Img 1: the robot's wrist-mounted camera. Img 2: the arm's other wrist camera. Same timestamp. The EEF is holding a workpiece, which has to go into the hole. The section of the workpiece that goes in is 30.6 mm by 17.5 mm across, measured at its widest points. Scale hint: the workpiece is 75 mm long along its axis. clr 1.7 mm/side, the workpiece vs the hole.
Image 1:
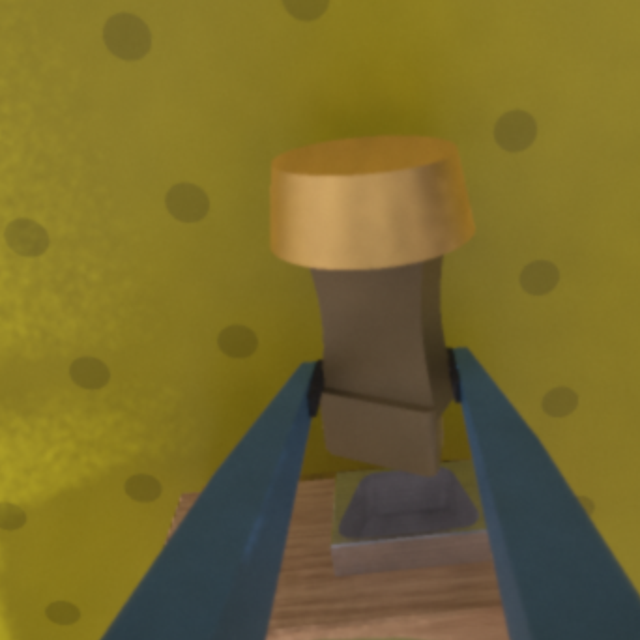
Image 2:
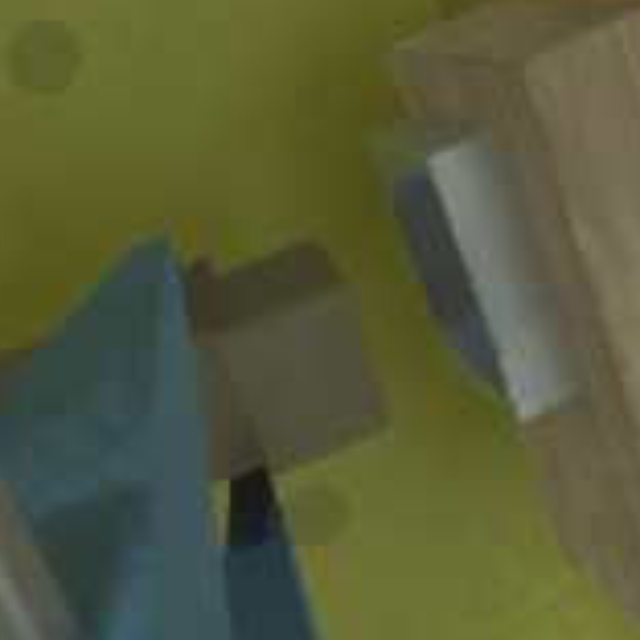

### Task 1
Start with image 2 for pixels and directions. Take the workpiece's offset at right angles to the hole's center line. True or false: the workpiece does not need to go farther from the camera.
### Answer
True

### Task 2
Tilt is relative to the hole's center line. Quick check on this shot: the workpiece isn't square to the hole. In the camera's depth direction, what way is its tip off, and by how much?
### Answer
Toward the camera, 5°

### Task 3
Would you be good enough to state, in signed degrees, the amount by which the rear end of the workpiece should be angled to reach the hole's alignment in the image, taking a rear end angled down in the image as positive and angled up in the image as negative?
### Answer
+2°

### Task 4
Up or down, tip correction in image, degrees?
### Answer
Up 2°

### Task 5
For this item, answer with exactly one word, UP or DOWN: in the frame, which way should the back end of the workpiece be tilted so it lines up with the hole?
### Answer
DOWN
